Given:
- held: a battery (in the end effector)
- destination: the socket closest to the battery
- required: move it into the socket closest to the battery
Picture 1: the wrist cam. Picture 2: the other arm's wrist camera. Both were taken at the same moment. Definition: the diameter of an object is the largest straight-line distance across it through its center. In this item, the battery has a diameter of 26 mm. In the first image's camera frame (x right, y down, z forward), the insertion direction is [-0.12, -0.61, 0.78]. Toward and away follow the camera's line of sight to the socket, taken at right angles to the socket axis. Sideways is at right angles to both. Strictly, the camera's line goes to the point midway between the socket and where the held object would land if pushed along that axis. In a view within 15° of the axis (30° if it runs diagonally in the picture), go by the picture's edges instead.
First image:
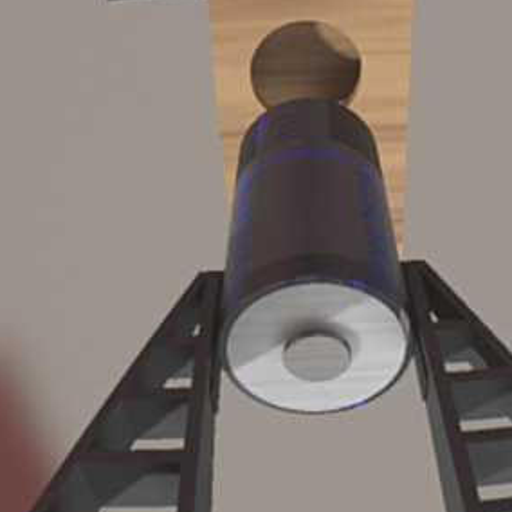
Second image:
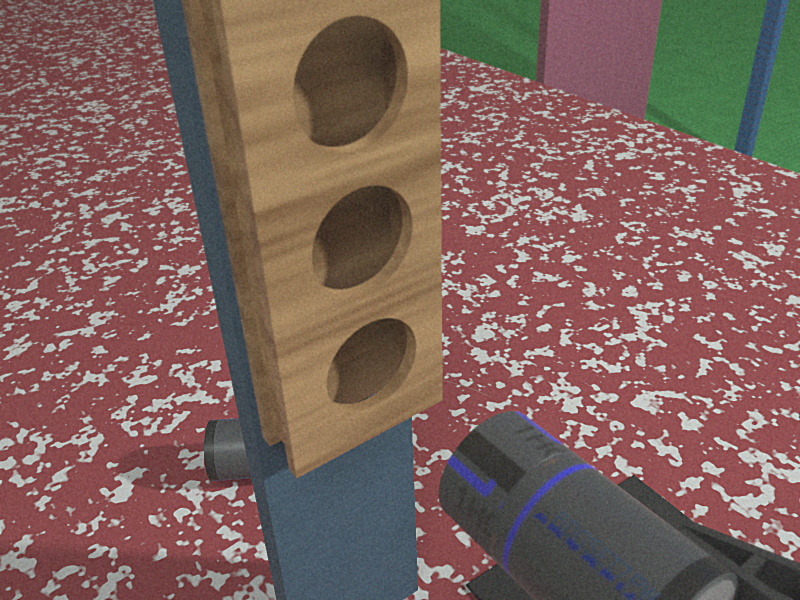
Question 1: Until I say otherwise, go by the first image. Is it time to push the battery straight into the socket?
Yes. It's lined up and straight, so slide it straight in.
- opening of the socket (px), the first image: [306, 73]
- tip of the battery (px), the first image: [308, 160]
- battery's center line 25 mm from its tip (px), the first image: [311, 239]
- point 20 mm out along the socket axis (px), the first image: [307, 109]
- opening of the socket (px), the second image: [373, 366]
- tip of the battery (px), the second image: [485, 463]
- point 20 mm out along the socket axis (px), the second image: [422, 409]
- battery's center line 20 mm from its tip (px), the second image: [555, 524]
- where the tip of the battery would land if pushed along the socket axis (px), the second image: [373, 365]
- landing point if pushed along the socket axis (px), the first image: [305, 74]
